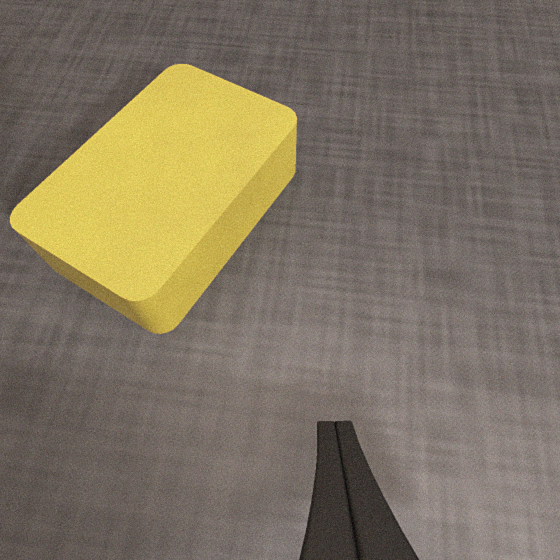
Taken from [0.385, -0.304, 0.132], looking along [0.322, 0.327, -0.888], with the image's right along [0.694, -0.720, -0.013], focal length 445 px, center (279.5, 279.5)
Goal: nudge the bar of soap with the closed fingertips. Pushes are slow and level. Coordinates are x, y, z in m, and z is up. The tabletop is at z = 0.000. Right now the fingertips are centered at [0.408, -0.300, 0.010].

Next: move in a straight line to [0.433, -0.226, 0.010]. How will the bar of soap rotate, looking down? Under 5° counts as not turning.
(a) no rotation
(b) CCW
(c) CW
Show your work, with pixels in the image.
The push goes from [333, 429] to [214, 211].
In the image, it goes mostly up.
The center of mass is at [171, 189].
The push's line passes right of the center of mass.
Pushing up, right of the center of mass, turns it counterclockwise.
Answer: b
